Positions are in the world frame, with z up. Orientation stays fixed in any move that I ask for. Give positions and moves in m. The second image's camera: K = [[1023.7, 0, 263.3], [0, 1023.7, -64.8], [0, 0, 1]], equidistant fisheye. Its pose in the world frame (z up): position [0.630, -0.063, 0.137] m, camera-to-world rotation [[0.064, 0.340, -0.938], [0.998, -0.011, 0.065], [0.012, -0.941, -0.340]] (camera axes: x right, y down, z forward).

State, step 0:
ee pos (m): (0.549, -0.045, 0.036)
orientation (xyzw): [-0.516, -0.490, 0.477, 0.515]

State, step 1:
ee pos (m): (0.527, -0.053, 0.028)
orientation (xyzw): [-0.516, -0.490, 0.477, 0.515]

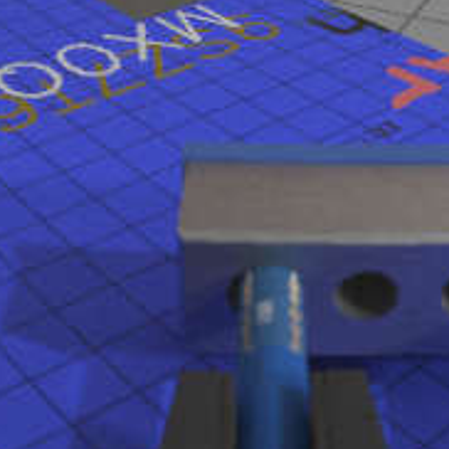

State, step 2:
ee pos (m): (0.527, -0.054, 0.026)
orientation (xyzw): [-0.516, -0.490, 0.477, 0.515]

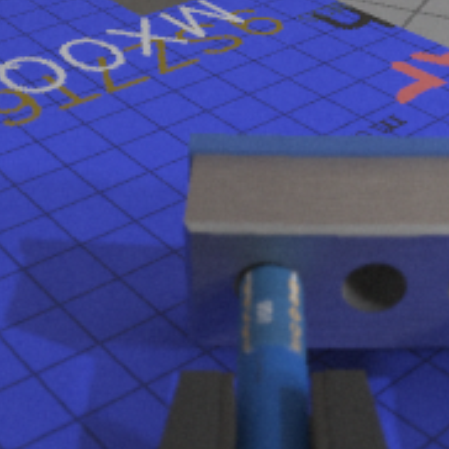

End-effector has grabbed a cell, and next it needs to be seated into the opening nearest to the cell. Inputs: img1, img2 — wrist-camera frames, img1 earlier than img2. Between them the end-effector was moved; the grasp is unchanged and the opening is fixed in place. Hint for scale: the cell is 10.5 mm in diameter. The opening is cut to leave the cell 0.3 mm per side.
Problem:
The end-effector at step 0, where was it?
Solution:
(0.549, -0.045, 0.036)
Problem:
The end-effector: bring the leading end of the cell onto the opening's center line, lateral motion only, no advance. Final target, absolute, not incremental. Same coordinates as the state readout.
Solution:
(0.527, -0.055, 0.026)
